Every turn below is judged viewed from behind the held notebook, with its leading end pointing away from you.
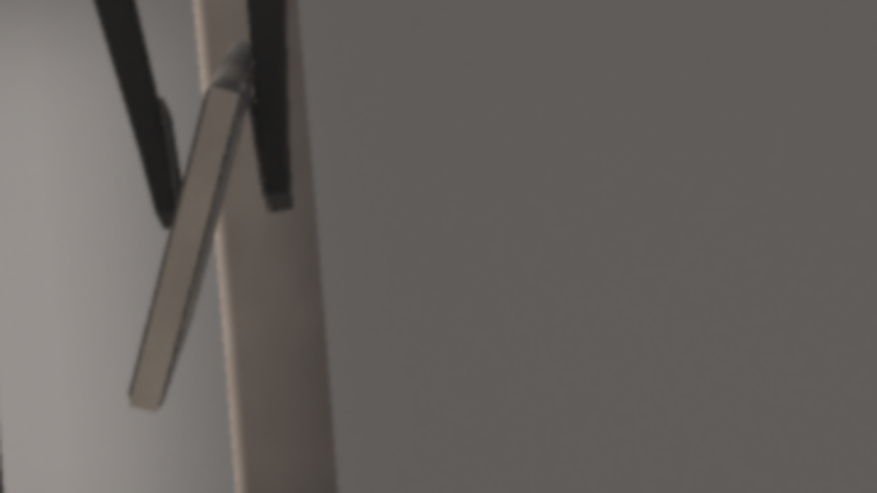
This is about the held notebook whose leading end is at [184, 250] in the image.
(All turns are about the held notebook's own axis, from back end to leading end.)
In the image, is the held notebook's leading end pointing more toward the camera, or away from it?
Toward
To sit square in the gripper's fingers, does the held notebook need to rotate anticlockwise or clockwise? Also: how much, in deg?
Clockwise, 24 degrees
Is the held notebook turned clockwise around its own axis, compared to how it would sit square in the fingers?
No
